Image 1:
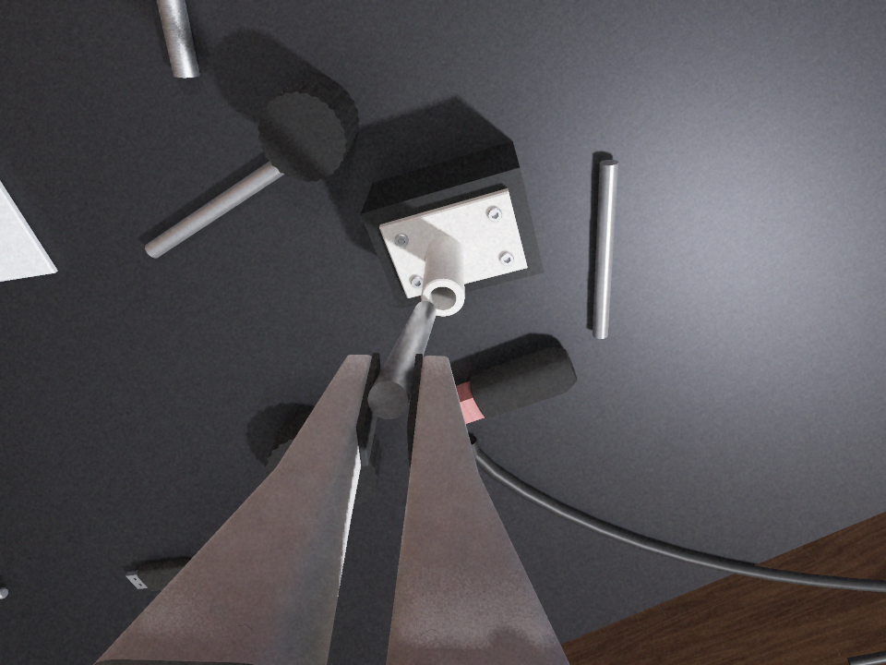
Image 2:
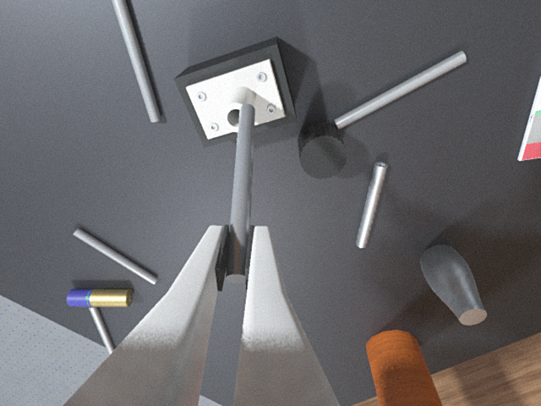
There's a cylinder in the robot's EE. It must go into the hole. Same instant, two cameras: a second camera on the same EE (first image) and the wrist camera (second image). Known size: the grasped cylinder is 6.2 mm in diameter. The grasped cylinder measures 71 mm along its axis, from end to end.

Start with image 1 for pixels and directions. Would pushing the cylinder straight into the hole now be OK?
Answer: No. Swing the cylinder's rear end 3° right and 21° away from the camera, pivoting on its tip. Shift the cylinder 4 mm right and 4 mm toward the camera. Then slide it straight in.
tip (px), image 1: (425, 311)
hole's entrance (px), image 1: (442, 298)
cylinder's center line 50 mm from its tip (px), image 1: (404, 362)
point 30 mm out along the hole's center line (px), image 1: (438, 365)
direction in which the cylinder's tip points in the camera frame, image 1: [0.04, -0.23, 0.97]
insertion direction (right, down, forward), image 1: [0.03, -0.56, 0.82]
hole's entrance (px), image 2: (236, 118)
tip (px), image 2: (247, 110)
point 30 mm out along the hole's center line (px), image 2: (226, 147)
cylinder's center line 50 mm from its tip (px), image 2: (240, 215)
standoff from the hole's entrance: 1 mm
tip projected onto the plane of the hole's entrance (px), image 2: (247, 109)
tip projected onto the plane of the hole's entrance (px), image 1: (425, 309)
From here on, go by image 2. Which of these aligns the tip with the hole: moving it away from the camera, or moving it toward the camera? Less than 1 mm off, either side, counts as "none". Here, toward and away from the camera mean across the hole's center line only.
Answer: away
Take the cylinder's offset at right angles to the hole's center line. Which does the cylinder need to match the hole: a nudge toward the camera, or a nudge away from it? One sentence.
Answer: It needs a nudge away from the camera.
